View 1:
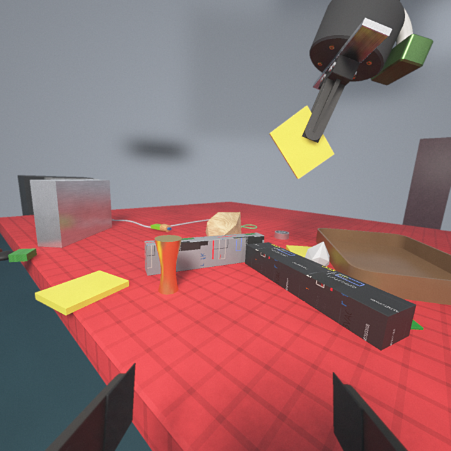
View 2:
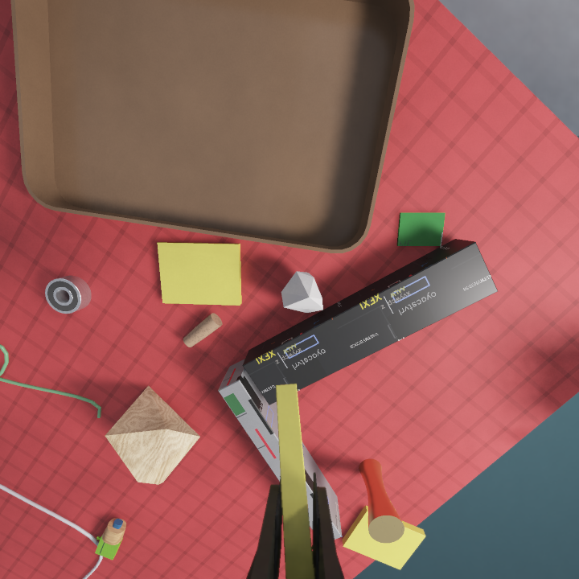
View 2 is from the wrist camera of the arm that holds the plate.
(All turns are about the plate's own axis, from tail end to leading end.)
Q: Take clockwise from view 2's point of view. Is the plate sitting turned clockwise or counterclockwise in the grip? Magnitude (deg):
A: counterclockwise, 7°
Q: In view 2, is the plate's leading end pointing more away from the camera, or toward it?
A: away
